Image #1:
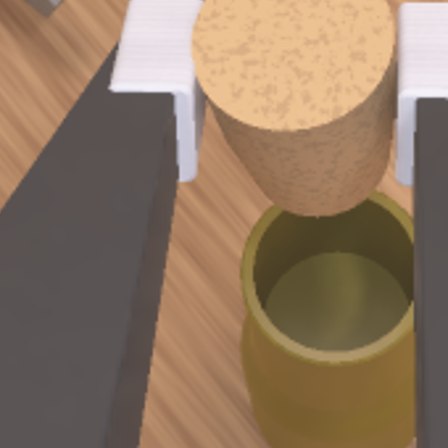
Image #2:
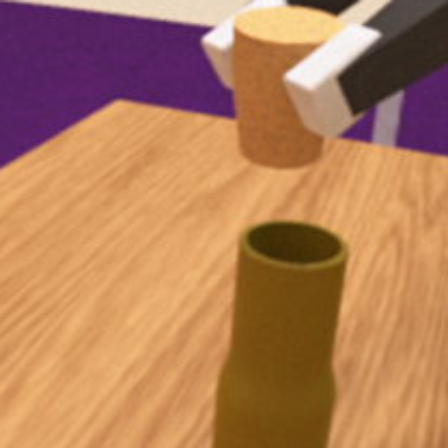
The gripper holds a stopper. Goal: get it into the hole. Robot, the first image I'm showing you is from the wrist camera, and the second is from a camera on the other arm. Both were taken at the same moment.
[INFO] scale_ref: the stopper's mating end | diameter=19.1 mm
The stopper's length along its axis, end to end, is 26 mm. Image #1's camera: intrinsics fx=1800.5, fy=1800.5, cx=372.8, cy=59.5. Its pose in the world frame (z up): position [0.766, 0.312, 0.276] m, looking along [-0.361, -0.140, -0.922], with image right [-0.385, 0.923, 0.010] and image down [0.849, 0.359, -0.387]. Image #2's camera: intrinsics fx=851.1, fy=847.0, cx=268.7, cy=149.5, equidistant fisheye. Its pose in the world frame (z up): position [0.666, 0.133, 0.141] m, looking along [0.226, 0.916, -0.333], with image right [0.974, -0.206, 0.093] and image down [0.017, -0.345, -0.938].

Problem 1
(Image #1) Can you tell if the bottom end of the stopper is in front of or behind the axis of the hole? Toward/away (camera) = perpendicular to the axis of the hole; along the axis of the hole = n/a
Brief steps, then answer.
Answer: Image #1: lower end at (319, 151), hole at (335, 270)
Image #2: lower end at (280, 149), hole at (294, 242)
Let g be the gap along the axis, d the offset away from image #1's camera, and s the offset to the right in image #1
s ≈ -1.3 mm
In image #1 it looks 13.2 mm out along the axis: 0.28 g + 0.96 d + 0.01 s = 13.2
In image #2 it looks 17.3 mm out along the axis: 0.9 g - 0.29 d + 0.32 s = 17.3
Solving: g = 22.0 mm, d = 7.3 mm
Answer: behind

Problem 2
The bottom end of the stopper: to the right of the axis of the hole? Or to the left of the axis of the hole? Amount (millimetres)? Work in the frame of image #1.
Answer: left, 1.3 mm

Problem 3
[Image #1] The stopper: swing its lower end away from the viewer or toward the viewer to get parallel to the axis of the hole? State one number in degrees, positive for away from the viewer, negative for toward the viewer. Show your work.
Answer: If it were straight, the stopper would be seen about 20° from end-on
It's seen about 27° from end-on
Its tail end leans 27 - 20 = 7° away from the viewer, so its lower end points toward the viewer
Answer: 7

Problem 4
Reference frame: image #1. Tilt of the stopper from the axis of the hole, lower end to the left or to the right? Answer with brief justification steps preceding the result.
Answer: Lower end at (319, 151)
20 mm back along its center line: (298, 65)
If it were straight, that would be at (316, 84)
The difference has a component of 16.9 px to the left
At about 9.87 px/mm, that's 16.9 / 9.87 = 1.7 mm
Its tail end leans asin(1.7 / 20) = 5° that way, so its lower end points to the right
Answer: right

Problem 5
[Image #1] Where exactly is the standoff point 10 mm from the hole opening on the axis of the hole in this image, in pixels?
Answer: (334, 246)

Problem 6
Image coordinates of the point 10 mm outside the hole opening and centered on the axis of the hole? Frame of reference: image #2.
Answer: (299, 198)

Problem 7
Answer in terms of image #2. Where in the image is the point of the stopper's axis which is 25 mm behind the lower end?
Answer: (289, 26)

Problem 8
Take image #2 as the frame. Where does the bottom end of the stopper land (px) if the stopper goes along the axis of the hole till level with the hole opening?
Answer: (269, 251)

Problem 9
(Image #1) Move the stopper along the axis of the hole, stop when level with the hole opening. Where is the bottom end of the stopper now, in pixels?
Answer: (322, 212)
